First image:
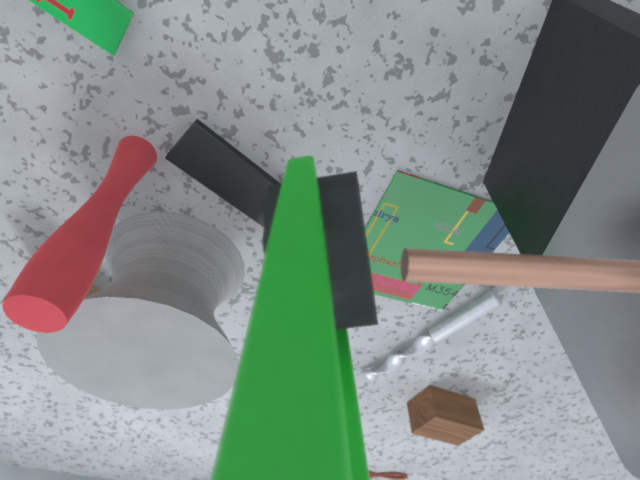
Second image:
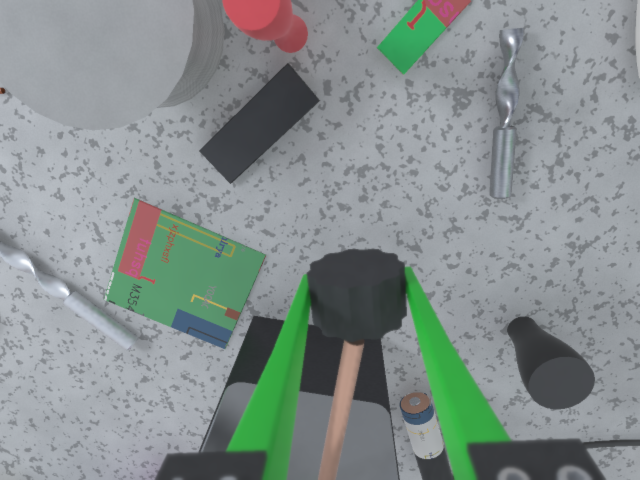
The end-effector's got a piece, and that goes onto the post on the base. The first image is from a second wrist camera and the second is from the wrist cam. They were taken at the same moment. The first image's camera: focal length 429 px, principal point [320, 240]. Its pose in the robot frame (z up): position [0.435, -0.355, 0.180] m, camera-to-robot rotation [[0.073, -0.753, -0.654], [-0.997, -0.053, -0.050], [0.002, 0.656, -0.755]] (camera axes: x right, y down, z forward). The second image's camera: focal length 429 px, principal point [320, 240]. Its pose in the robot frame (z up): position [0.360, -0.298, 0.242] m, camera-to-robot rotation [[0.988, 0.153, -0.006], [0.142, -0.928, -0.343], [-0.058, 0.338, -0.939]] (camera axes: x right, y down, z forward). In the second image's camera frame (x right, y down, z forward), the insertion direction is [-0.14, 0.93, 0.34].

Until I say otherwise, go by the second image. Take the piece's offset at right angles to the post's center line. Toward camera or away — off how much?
4 mm away from the camera.

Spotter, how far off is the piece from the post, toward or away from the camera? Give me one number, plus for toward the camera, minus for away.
-4 mm

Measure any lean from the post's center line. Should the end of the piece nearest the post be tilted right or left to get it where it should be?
left

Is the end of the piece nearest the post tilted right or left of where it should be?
right

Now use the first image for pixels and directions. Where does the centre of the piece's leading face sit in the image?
[367, 247]

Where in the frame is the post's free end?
[404, 264]

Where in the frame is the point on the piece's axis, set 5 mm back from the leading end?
[343, 250]

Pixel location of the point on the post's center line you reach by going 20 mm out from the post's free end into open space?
[305, 259]

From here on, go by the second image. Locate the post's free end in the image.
[354, 339]

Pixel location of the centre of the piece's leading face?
[359, 315]

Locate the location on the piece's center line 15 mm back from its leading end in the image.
[355, 275]

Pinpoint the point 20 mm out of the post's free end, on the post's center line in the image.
[365, 286]

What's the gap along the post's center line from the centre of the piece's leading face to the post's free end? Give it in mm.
7 mm

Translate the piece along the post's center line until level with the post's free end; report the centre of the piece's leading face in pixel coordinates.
[355, 333]

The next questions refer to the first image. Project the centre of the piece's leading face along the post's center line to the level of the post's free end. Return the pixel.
[401, 249]
